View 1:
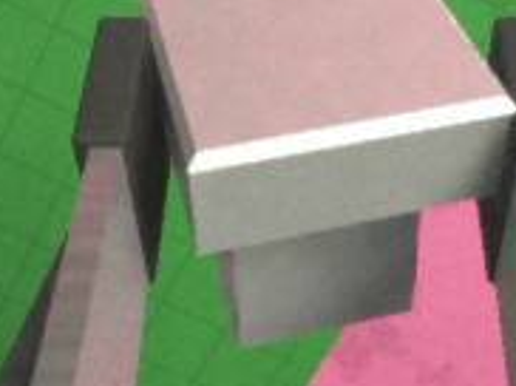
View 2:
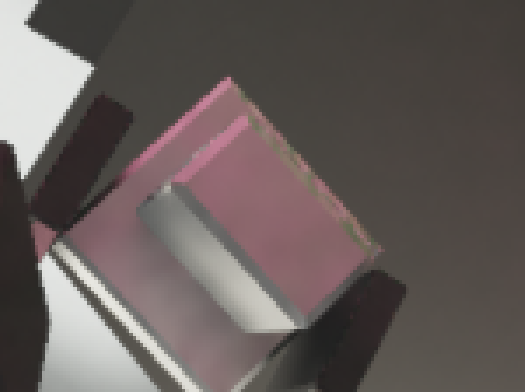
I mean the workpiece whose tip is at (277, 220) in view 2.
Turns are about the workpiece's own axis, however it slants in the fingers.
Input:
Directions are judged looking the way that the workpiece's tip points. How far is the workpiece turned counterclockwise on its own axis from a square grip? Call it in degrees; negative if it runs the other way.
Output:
16
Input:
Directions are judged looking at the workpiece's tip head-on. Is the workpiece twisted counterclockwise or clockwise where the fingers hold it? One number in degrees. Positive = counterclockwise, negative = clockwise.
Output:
-16
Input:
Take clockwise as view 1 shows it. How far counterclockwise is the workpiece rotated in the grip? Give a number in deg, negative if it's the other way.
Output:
16
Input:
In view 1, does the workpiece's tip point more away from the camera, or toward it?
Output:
Away
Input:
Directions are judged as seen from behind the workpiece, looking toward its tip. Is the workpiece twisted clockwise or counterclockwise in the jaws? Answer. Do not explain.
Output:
Counterclockwise
